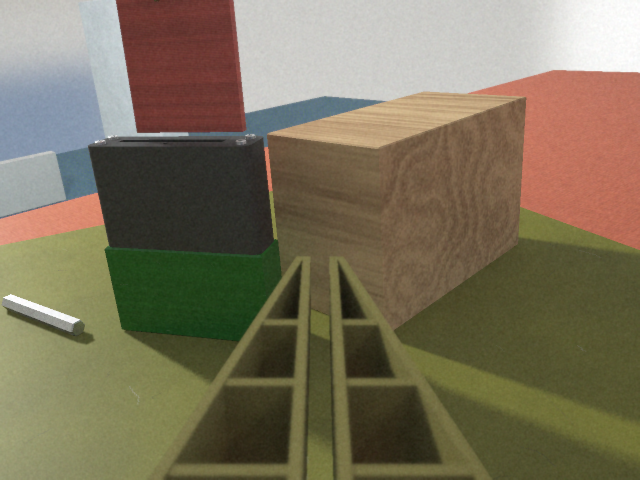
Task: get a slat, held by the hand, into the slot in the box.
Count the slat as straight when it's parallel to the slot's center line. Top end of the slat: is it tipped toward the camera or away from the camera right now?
away
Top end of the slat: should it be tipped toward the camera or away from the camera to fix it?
toward
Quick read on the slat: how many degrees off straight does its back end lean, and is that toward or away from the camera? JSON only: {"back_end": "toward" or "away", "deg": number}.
{"back_end": "away", "deg": 1.9}
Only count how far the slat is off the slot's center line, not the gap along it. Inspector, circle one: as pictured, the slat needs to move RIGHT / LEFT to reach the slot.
Left
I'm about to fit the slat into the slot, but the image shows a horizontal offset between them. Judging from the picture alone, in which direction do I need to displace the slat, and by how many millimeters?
Left, 9.2 mm.
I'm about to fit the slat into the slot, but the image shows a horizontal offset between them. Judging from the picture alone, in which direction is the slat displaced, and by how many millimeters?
Right, 9.2 mm.
